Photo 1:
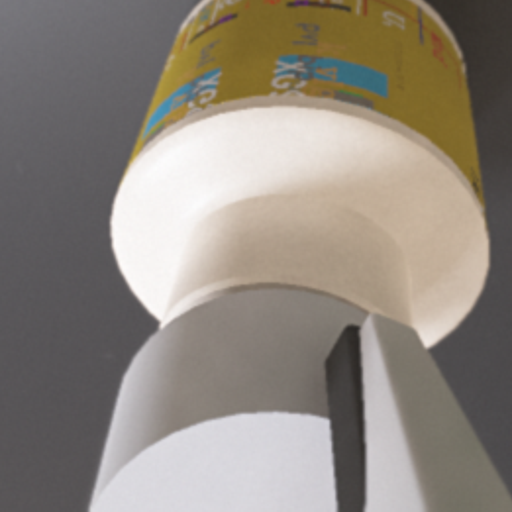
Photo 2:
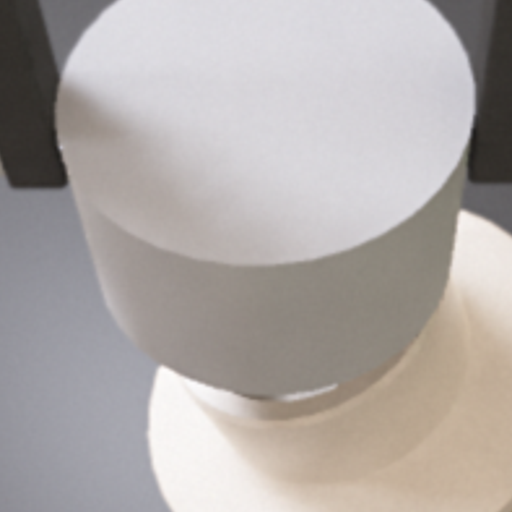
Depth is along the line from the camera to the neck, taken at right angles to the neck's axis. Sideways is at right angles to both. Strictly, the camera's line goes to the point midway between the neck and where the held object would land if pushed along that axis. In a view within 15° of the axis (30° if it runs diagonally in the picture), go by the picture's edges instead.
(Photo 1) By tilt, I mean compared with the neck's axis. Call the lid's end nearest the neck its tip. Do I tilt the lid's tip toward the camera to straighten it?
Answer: Yes.
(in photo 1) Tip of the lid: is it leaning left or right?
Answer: Left.
